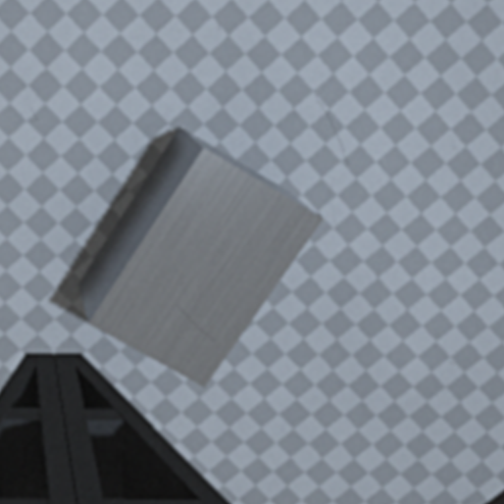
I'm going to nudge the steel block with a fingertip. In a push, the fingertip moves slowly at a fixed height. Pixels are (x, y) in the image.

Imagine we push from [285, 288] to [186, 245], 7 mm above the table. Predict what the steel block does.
It slides along with almost no turn.
